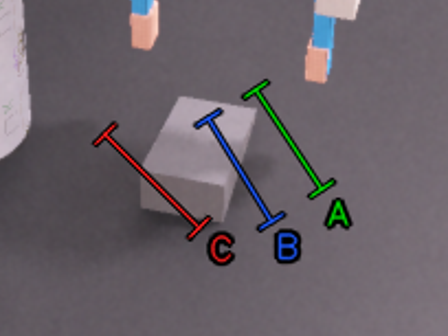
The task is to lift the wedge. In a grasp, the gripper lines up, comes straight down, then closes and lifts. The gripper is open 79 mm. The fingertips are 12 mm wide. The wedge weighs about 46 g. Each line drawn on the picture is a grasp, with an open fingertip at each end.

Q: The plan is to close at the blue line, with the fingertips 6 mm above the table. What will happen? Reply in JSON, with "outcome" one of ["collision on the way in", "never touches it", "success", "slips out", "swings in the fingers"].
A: {"outcome": "collision on the way in"}
